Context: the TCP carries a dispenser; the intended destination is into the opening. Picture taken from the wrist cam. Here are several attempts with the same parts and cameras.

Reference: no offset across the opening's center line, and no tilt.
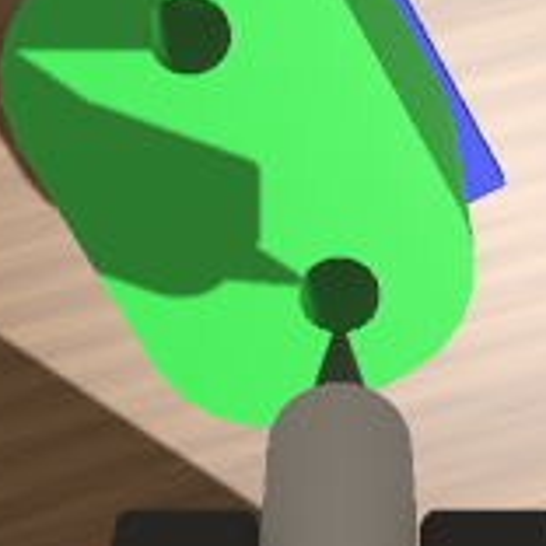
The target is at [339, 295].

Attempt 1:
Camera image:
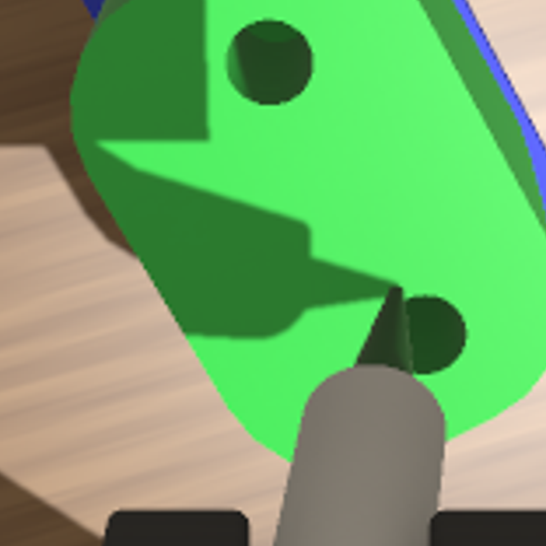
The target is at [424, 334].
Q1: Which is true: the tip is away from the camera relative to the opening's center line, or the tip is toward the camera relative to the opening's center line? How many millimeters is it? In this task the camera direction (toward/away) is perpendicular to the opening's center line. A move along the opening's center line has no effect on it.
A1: toward, 4.2 mm

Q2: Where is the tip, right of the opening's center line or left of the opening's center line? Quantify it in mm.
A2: left, 2.0 mm

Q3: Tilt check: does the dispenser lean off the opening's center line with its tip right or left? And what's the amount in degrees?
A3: right, 6°
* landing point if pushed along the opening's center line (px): [396, 290]
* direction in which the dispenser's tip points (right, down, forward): [0.10, -0.40, 0.91]

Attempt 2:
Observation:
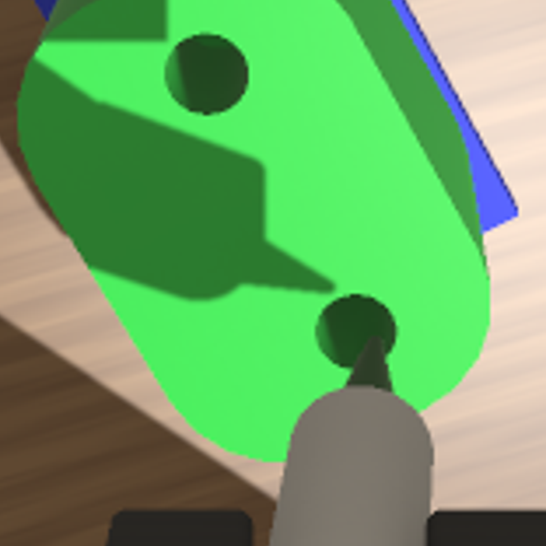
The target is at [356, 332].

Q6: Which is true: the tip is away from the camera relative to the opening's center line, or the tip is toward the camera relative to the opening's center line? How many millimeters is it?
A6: toward, 2.7 mm

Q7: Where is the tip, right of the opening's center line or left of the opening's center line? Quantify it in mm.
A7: right, 1.6 mm

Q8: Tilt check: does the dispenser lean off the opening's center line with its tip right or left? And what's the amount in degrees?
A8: right, 4°
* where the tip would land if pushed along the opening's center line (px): [373, 303]
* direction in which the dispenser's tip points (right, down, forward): [0.06, -0.29, 0.95]

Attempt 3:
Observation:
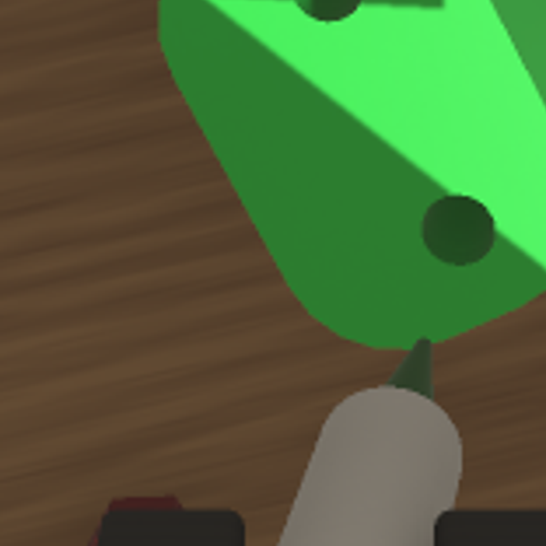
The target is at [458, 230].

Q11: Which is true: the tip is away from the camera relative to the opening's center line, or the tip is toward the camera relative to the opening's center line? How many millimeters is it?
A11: away, 0.2 mm

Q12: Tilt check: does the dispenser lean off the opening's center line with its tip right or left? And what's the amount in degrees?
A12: 0°
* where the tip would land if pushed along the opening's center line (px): [458, 231]
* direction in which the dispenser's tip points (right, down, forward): [0.15, -0.29, 0.95]

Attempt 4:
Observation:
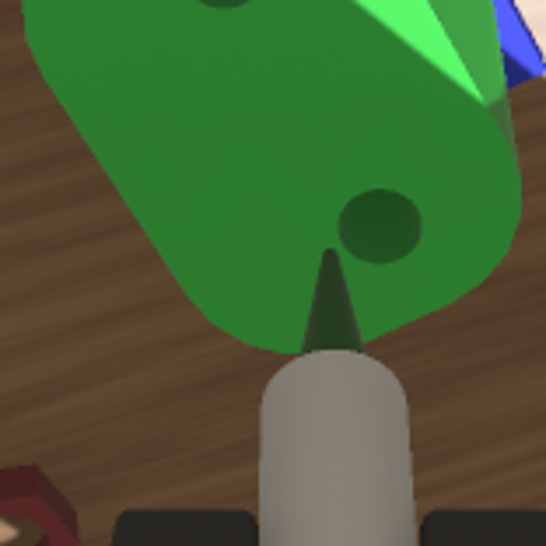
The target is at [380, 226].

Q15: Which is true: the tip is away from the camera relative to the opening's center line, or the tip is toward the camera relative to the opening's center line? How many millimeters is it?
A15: toward, 0.1 mm

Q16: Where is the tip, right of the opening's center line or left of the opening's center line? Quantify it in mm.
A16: left, 4.2 mm

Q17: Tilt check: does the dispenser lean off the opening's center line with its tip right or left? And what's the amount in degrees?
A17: left, 1°
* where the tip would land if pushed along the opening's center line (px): [330, 226]
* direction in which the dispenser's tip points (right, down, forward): [-0.02, -0.48, 0.88]

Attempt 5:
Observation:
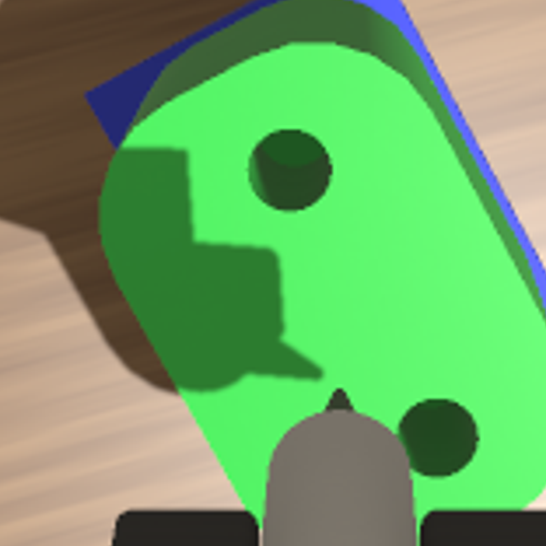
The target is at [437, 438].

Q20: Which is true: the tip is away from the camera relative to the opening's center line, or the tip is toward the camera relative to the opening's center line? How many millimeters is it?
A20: toward, 5.7 mm

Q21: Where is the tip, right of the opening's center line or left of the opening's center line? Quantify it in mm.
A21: left, 8.2 mm

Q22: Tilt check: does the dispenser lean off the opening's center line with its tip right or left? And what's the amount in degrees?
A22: 0°
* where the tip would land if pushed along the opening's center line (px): [339, 381]
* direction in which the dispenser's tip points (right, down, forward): [0.00, -0.17, 0.98]

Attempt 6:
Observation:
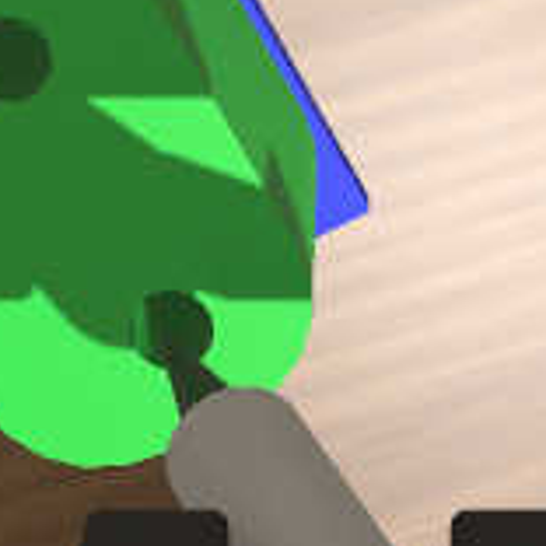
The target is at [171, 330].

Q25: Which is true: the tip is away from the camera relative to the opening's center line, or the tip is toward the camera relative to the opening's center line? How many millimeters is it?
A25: away, 0.1 mm

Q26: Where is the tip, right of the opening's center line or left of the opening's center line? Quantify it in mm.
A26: left, 0.2 mm

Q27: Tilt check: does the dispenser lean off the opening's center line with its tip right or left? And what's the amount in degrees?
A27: left, 18°
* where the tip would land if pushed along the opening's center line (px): [169, 330]
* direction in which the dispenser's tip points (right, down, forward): [-0.31, -0.30, 0.90]

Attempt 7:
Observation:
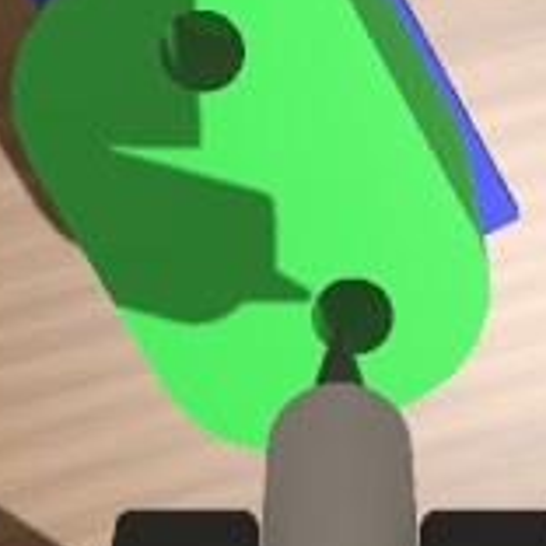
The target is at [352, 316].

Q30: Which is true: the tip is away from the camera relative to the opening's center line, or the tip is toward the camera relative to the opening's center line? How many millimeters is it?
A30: toward, 0.8 mm

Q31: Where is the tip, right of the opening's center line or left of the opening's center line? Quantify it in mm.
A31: left, 1.1 mm

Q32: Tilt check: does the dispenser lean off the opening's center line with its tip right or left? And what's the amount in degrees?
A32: 0°
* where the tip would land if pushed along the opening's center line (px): [340, 307]
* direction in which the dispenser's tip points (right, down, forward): [0.00, -0.31, 0.95]
